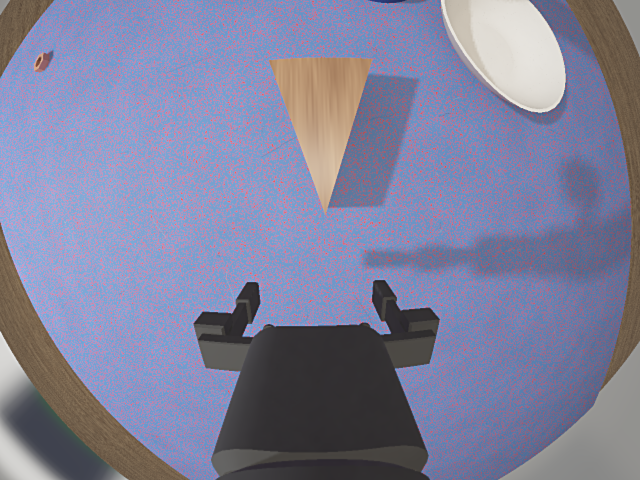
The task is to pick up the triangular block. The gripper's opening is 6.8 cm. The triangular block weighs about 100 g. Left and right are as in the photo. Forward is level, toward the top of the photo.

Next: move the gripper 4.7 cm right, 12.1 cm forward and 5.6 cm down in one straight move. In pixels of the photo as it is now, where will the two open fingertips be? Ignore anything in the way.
[332, 109] and [417, 114]

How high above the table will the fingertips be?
1.5 cm

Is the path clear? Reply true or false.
false

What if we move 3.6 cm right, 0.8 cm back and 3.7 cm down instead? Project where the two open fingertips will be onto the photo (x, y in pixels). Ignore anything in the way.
[318, 282] and [406, 279]

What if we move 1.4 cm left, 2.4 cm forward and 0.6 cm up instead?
[230, 257] and [352, 255]

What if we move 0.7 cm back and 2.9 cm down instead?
[268, 286] and [363, 284]

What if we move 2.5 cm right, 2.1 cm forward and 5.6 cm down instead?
[303, 238] and [388, 237]

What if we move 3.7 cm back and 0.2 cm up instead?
[264, 344] and [368, 342]

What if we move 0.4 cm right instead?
[266, 293] and [379, 291]

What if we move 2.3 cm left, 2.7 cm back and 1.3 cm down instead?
[235, 320] and [332, 320]

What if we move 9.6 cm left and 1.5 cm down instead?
[144, 278] and [223, 281]
